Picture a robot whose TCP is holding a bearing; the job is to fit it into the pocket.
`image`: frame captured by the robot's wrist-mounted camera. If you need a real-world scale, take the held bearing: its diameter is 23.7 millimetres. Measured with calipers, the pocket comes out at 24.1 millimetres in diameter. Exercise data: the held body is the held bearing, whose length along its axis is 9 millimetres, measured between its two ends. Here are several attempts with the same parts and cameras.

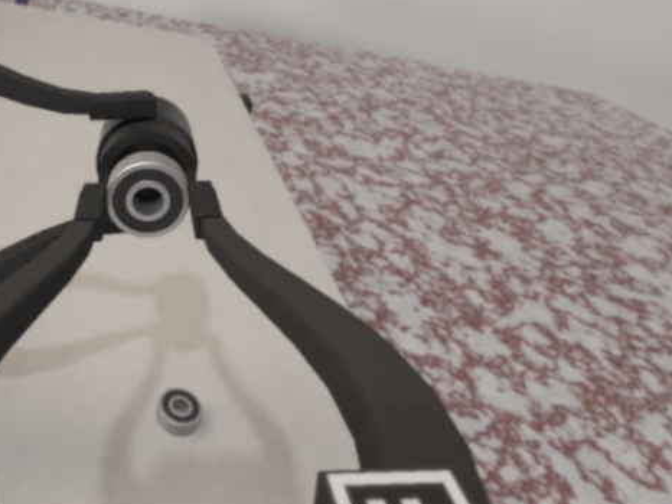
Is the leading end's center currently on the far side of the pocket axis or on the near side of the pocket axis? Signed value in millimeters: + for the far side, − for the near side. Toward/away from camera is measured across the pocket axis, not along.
0.0
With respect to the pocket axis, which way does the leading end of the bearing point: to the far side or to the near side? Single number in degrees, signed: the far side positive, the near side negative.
0.0

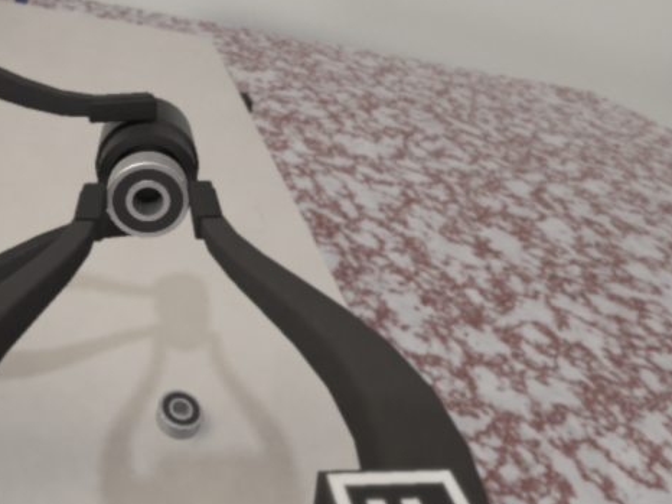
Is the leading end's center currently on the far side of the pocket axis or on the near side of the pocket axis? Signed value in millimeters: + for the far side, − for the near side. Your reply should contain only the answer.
0.0
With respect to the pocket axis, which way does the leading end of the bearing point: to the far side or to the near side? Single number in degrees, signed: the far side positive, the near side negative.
0.0

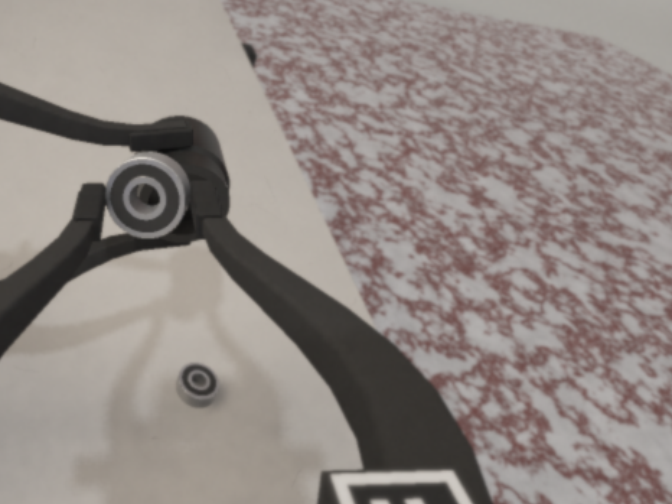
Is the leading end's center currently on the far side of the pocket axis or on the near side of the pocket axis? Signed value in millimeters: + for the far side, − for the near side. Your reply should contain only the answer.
-14.9
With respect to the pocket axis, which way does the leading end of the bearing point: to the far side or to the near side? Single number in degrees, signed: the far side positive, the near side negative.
17.0

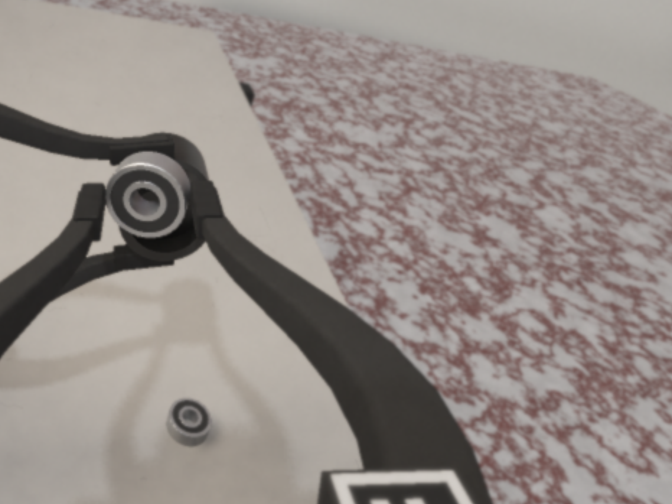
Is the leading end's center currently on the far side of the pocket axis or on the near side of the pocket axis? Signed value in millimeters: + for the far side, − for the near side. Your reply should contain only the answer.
-16.0
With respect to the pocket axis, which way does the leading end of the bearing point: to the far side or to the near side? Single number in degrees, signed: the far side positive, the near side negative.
0.0

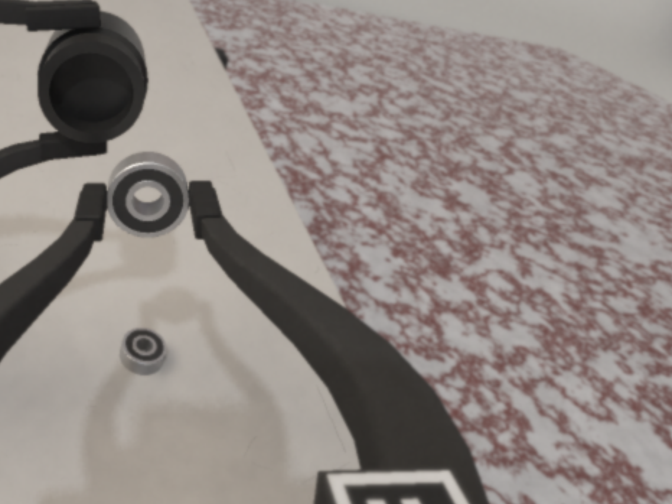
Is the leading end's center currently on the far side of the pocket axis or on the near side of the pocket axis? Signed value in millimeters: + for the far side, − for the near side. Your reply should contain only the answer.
27.1
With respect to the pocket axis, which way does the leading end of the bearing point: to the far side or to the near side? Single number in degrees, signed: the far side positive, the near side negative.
3.8
